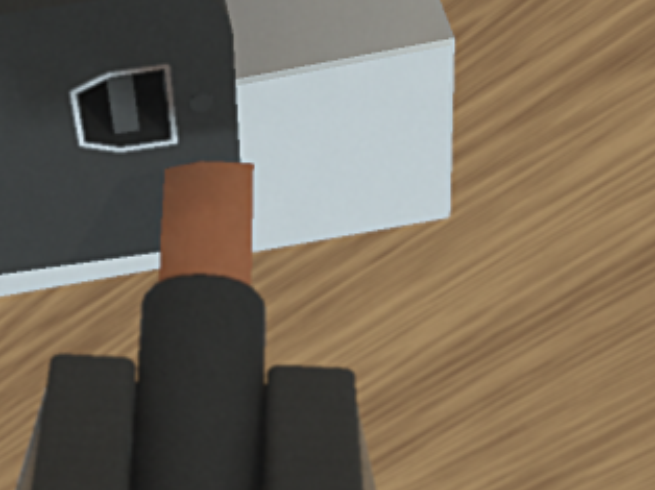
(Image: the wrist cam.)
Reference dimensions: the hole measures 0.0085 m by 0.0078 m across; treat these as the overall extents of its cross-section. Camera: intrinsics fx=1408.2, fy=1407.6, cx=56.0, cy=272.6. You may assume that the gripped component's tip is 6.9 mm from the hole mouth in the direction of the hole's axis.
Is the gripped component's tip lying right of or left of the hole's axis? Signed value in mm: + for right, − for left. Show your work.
Tip at (208, 187), hole at (124, 111)
Gap along the axis ≈ 6.9 mm
Pushed straight in, it lands at (197, 131)
Its miss has a component of 69.2 px right
Scale that way ≈ 11.49 px/mm
Offset = 69.2 / 11.49 = 6.0 mm
Answer: 6.0
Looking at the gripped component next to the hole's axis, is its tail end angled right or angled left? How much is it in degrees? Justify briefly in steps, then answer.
Tip at (208, 187)
20 mm back along its center line: (199, 399)
If it were straight, that would be at (243, 375)
The difference has a component of 47.2 px left
At about 13.09 px/mm, that's 47.2 / 13.09 = 3.6 mm
Its tail end leans asin(3.6 / 20) = 10° that way, so its tip points right
Answer: Left, 10°
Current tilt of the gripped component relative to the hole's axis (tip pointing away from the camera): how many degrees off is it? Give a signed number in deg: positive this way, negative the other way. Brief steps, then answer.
If it were straight, the gripped component would be seen about 46° from end-on
It's seen about 56° from end-on
Its tail end leans 56 - 46 = 10° farther from the camera, so its tip points closer to the camera
Answer: -10
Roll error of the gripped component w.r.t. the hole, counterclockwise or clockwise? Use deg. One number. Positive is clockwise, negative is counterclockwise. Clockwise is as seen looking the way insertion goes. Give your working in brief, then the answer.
Across its tip, its midline runs from (165, 185) to (251, 188)
Matched to the hole, that would run from (165, 187) to (251, 186)
So it's rolled about 5° clockwise
Answer: 5
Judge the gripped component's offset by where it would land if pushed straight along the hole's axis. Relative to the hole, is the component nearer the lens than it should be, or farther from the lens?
Farther
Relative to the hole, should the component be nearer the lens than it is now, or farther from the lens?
Nearer
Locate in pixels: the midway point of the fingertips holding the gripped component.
(198, 412)
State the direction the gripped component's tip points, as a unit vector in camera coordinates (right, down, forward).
[0.09, -0.86, 0.51]
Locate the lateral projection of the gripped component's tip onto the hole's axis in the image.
(132, 167)
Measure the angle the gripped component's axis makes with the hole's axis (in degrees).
14°
